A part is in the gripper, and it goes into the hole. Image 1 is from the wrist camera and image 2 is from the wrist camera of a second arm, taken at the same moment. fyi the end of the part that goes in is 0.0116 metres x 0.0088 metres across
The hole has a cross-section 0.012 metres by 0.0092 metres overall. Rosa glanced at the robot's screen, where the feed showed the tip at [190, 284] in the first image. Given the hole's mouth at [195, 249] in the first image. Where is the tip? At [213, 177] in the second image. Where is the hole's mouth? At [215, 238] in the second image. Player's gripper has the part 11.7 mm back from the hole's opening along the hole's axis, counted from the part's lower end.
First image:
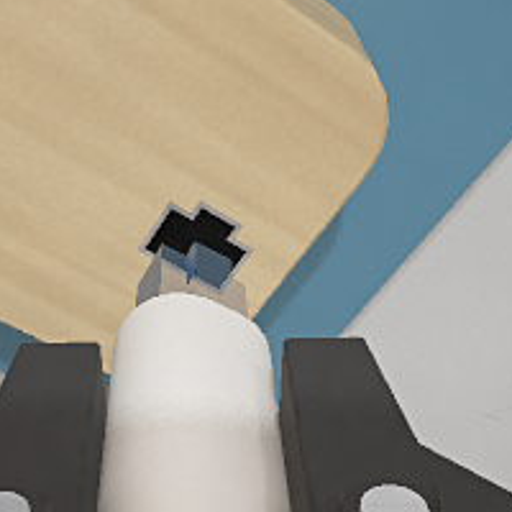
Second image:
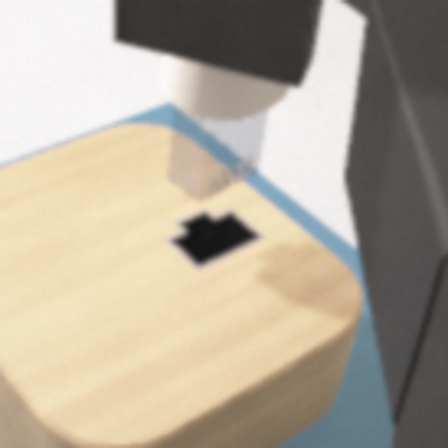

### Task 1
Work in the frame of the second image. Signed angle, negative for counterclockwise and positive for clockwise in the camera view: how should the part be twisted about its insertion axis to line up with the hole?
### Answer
3.3°

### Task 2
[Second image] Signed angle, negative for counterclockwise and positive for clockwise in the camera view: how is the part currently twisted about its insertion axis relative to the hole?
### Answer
-3.3°

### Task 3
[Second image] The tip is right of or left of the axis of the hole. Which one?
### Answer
Left

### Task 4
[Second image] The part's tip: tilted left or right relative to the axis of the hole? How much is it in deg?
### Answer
0.0°

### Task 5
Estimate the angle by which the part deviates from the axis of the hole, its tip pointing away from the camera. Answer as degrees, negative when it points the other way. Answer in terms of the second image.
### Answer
0.0

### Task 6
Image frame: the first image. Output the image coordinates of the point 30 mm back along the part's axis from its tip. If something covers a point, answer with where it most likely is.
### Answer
[193, 440]

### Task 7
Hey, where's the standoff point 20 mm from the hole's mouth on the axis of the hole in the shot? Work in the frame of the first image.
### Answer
[197, 331]

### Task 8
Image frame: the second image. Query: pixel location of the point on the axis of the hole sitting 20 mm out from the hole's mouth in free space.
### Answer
[231, 129]

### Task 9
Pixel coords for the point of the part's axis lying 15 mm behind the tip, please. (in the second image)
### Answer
[225, 88]

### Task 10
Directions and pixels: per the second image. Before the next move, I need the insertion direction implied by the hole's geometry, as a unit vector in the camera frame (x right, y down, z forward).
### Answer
[-0.07, 0.84, 0.54]

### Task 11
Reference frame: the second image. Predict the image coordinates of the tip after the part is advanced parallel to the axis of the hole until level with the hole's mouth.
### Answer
[204, 239]

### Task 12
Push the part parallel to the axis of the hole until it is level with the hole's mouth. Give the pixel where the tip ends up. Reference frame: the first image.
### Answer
[190, 239]

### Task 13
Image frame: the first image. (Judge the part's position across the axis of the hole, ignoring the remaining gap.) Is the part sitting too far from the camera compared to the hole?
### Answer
No
